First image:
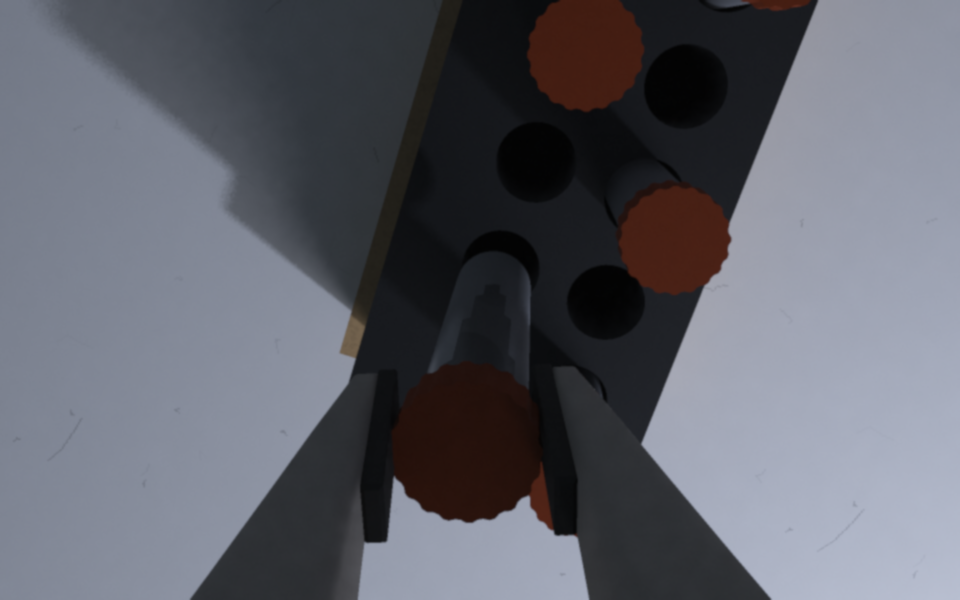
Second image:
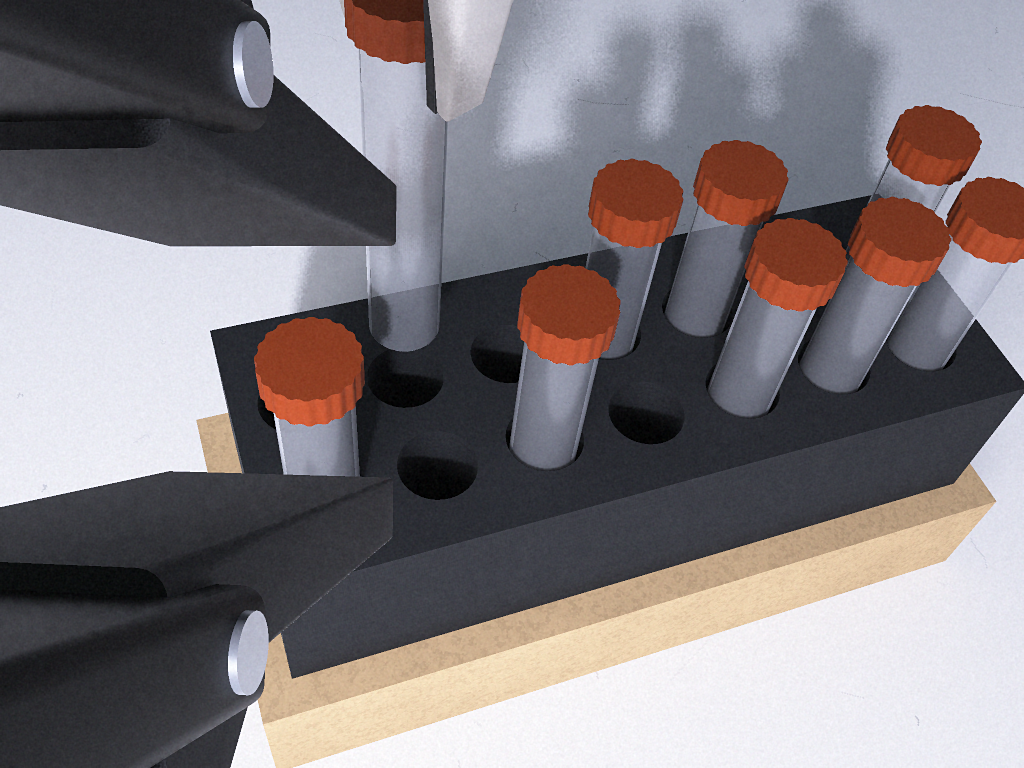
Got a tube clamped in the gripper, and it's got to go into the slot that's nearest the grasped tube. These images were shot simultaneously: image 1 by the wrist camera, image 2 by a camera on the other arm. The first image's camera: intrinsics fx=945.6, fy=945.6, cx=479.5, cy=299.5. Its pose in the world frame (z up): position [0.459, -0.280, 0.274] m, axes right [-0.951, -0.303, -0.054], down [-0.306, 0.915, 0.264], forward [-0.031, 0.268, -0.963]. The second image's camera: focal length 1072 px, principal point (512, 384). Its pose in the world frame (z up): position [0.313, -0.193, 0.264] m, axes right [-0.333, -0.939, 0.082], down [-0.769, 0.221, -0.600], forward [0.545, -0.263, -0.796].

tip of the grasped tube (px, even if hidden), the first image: (493, 286)
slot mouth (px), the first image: (500, 268)
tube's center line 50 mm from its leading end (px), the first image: (479, 370)
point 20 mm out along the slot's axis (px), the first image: (497, 292)
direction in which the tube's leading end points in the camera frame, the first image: [0.06, -0.26, 0.96]
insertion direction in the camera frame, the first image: [0.05, -0.26, 0.96]
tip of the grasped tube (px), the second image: (404, 327)
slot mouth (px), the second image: (405, 376)
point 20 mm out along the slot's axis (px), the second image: (405, 317)
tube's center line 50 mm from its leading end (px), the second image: (404, 139)
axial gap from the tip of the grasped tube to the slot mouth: 16.0 mm
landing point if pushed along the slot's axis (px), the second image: (404, 373)
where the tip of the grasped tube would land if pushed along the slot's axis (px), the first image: (496, 267)
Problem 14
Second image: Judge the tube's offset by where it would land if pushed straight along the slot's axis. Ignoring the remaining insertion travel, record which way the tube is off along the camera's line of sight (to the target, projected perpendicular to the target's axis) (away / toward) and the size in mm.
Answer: Away, 0.8 mm
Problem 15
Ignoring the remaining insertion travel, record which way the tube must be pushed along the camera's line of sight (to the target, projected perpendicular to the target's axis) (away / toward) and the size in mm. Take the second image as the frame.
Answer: Toward, 0.8 mm
